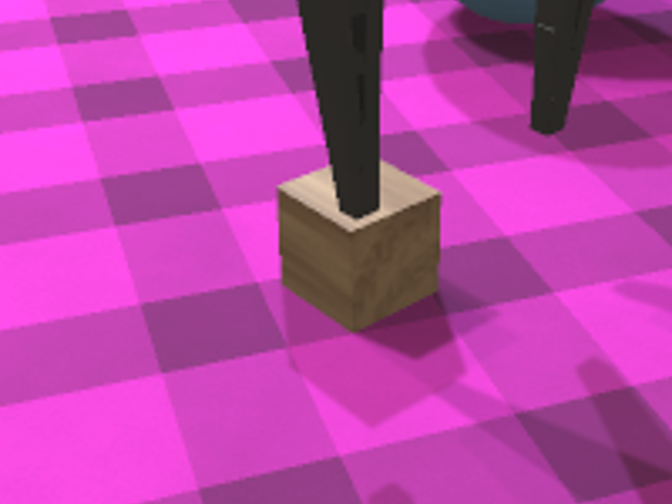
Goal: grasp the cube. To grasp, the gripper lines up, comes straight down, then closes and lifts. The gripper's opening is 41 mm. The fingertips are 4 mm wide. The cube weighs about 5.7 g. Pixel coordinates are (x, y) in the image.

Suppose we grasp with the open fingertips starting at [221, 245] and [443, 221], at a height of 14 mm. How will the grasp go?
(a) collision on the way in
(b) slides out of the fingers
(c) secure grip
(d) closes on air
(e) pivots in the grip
c
